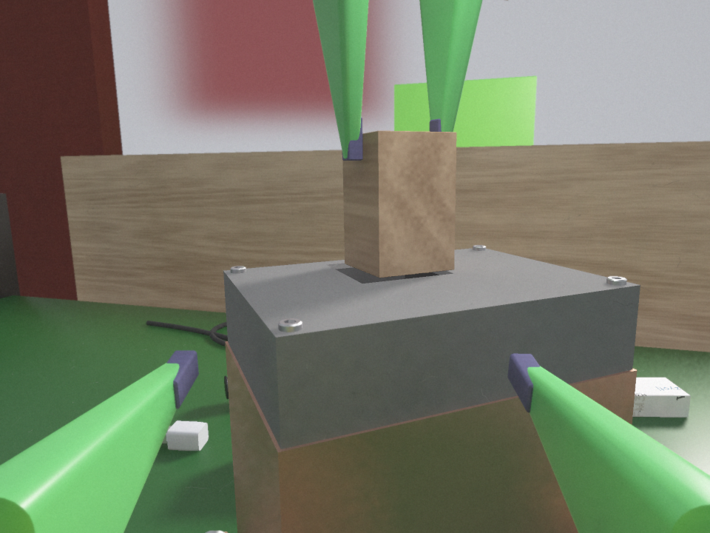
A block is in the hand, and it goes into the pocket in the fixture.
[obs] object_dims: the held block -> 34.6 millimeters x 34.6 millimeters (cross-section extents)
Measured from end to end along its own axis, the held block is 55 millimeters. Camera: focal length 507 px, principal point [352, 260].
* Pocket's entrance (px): [387, 268]
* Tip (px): [397, 266]
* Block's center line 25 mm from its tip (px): [397, 208]
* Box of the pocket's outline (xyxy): [332, 258, 447, 282]

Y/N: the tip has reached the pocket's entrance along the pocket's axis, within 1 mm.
Yes
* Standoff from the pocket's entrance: 1 mm
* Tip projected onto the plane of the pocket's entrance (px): [397, 268]
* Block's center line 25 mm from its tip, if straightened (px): [397, 208]

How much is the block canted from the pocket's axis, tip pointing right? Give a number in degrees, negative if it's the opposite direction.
0

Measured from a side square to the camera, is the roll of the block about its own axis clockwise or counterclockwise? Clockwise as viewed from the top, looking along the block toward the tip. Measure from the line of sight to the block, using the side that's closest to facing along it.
Counterclockwise

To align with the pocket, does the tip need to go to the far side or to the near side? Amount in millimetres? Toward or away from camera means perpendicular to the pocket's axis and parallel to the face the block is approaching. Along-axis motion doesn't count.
2 mm to the near side
